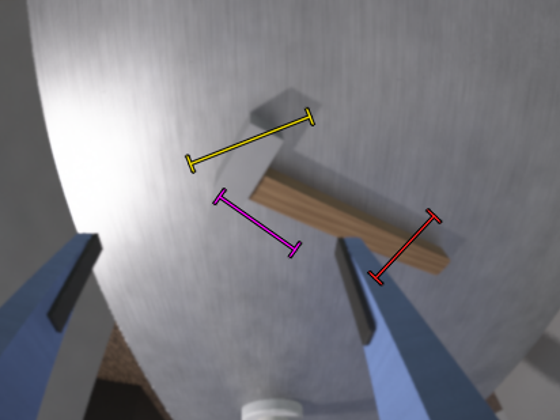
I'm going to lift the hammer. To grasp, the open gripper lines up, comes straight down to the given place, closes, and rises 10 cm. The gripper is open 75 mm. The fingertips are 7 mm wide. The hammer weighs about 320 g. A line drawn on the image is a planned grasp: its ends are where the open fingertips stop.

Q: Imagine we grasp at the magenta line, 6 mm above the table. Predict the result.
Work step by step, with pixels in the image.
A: Open fingertips: [219, 196] and [294, 249]
Way in: a finger hits the hammer at [220, 206].
Answer: A finger hits the hammer on the way in.
